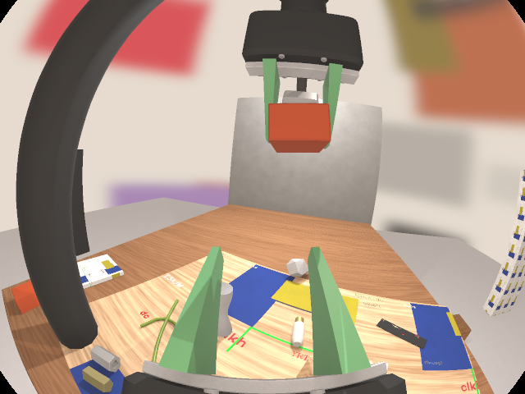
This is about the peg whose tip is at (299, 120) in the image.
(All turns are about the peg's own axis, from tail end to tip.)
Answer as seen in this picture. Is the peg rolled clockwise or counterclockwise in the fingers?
counterclockwise
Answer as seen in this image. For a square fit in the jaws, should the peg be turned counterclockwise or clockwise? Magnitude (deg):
clockwise, 5.6 deg
